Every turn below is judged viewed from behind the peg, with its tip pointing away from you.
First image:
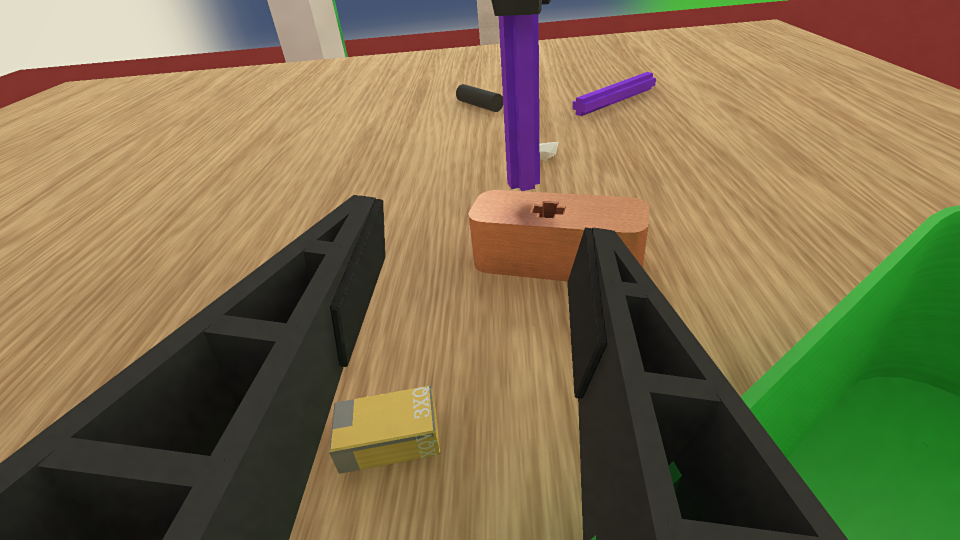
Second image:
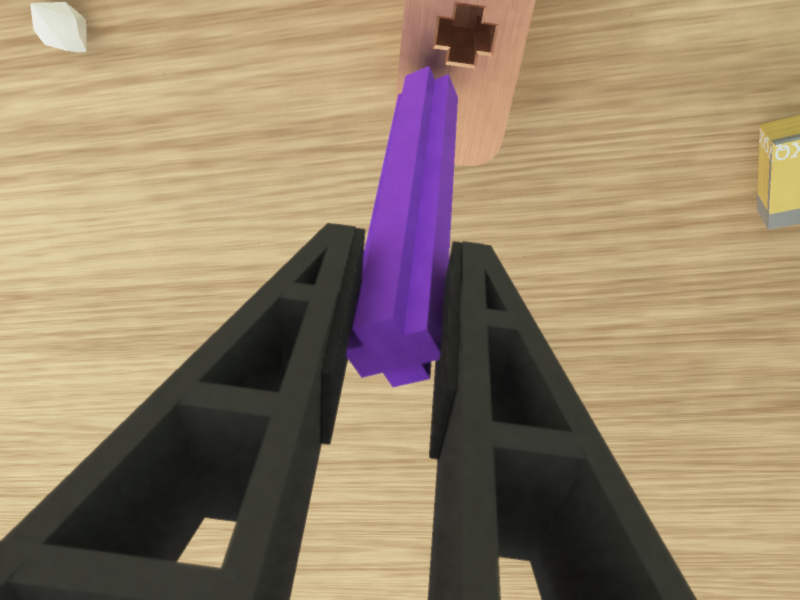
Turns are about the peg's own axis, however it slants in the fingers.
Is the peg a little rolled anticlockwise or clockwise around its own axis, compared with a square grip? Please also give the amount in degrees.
30 deg anticlockwise

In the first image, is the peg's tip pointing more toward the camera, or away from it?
Away

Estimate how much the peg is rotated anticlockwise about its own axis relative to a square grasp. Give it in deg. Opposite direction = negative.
30
